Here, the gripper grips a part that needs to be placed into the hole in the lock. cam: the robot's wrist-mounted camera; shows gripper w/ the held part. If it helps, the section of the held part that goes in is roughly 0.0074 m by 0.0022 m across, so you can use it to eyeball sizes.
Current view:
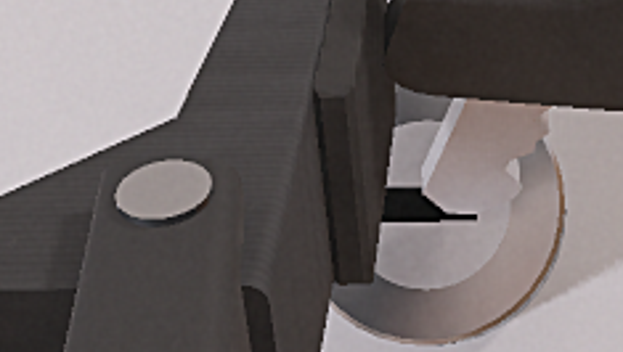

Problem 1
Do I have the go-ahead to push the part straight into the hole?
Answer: No. Swing the part's tail end 17 deg left and 22 deg down in the image, pivoting on its tip. Shift the part 3 mm left. Then slide it straight in.
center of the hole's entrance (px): (427, 204)
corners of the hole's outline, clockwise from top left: (376, 187), (477, 185), (477, 220), (376, 222)
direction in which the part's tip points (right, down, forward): [-0.29, 0.57, 0.77]
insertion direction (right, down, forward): [0.00, 0.23, 0.97]
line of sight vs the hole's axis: 7 deg
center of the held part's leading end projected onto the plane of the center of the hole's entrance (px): (462, 203)
